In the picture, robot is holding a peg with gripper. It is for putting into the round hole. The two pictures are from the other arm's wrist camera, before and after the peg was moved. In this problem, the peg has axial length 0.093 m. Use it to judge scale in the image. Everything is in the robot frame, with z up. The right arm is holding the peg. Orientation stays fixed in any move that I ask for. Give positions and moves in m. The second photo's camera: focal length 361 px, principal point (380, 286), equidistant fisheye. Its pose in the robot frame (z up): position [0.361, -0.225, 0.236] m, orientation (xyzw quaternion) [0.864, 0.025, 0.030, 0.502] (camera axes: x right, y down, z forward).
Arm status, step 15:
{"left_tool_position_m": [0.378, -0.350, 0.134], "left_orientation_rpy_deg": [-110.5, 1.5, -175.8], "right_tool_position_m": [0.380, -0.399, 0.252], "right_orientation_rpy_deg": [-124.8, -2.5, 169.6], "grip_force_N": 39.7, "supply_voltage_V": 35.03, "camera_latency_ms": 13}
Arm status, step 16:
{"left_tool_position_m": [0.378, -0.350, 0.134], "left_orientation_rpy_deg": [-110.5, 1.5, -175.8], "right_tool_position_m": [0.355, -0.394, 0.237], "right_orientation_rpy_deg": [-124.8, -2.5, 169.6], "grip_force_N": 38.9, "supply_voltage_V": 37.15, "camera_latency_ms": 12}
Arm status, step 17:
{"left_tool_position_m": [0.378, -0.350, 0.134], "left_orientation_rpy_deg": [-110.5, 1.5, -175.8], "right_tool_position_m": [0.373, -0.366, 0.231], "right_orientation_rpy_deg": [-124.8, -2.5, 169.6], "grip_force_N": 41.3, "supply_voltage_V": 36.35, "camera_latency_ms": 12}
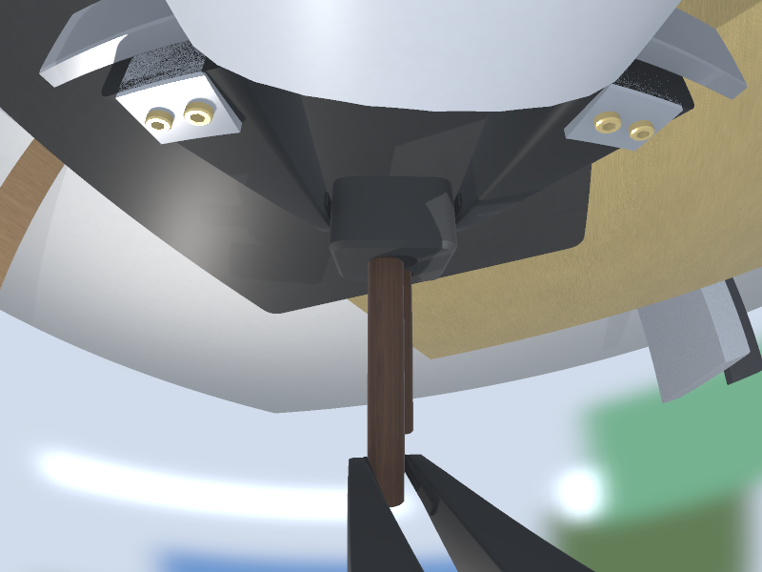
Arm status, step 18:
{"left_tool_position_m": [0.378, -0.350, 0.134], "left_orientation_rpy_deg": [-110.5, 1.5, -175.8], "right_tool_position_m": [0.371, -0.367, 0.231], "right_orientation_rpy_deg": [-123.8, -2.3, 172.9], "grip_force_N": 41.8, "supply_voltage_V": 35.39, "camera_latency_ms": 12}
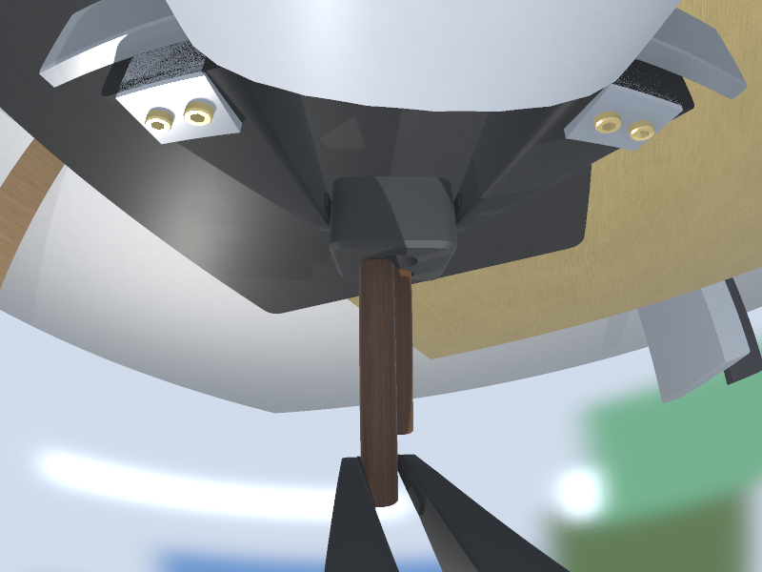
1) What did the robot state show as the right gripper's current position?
[0.371, -0.367, 0.231]
